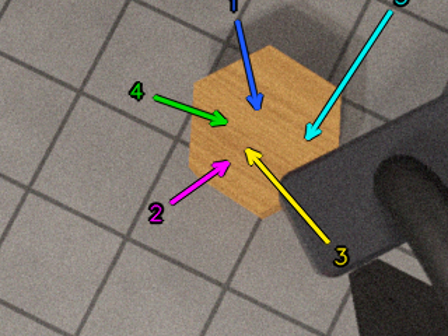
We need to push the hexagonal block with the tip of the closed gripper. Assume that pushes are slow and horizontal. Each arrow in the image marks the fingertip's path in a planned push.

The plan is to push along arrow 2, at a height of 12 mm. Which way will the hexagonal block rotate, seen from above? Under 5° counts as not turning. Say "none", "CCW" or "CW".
none
